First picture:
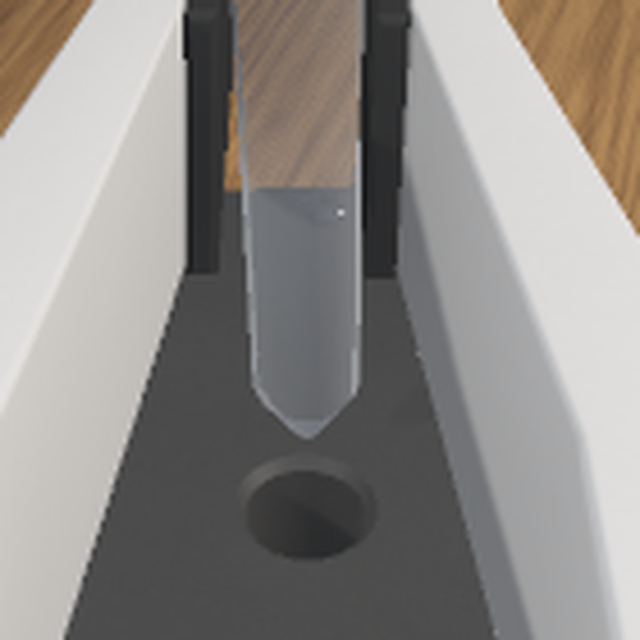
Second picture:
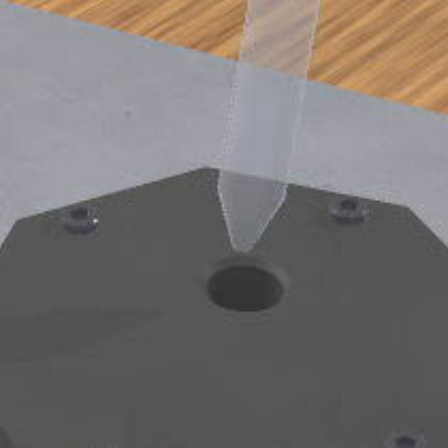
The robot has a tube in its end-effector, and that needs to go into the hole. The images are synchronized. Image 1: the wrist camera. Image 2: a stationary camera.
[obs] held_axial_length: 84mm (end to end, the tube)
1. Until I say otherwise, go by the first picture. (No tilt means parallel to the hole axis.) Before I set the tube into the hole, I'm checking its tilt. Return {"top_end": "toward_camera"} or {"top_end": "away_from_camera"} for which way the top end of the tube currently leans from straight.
{"top_end": "toward_camera"}

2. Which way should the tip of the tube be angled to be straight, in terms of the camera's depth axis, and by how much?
Toward the camera, 15°

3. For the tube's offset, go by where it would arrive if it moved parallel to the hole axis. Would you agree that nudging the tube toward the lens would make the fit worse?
No

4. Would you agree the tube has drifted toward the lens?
No

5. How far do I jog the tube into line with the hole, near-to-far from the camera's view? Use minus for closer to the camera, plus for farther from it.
-2.5 mm

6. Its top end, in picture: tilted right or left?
left
